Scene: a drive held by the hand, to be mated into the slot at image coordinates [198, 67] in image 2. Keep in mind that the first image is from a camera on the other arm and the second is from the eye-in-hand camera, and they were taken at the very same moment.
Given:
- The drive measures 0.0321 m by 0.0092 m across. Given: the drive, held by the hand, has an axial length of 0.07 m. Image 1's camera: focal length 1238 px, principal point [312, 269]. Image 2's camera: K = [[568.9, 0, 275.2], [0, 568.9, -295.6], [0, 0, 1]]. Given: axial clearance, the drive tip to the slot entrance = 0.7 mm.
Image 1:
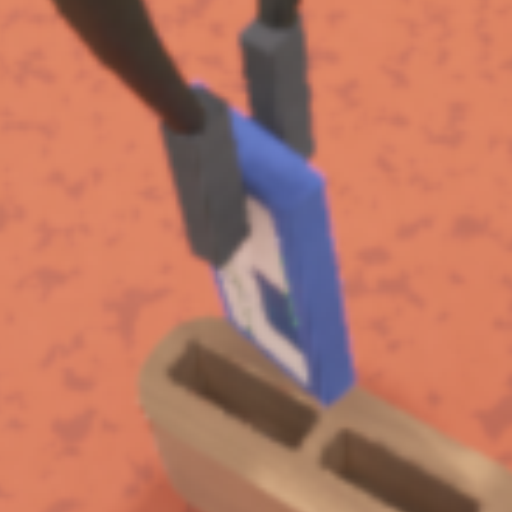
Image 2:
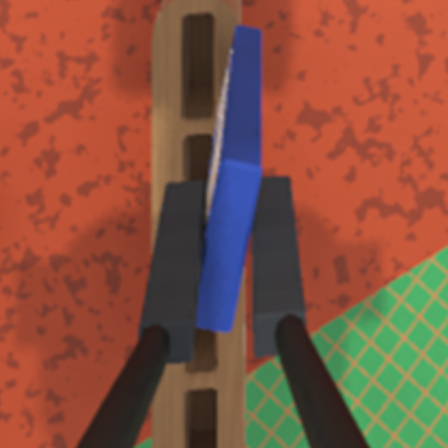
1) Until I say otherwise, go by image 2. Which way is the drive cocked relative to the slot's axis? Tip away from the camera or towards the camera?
Away
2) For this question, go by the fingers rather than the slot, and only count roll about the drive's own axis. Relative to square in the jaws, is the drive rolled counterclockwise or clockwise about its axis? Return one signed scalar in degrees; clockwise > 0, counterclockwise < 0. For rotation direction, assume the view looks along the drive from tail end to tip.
13
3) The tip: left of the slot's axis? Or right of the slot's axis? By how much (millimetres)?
Right, 14 mm
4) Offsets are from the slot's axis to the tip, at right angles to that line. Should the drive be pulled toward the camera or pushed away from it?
pulled
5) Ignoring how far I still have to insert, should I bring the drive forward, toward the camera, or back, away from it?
I should bring it forward.
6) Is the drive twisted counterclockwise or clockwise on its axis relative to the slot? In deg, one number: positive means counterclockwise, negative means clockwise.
-13
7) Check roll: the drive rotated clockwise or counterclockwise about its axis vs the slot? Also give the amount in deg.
Clockwise, 13°
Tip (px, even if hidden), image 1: [290, 349]
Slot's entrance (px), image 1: [242, 392]
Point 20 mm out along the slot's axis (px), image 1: [231, 344]
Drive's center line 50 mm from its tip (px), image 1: [256, 212]
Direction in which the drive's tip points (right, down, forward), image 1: [0.10, 0.54, 0.83]
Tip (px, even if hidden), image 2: [239, 76]
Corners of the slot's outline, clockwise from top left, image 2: [182, 15], [214, 14], [214, 119], [183, 121]
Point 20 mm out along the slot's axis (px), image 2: [193, 103]
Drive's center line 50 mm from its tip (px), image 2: [231, 180]
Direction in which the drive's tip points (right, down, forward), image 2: [-0.02, 0.14, 0.99]
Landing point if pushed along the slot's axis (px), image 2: [239, 75]
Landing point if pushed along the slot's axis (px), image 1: [290, 351]
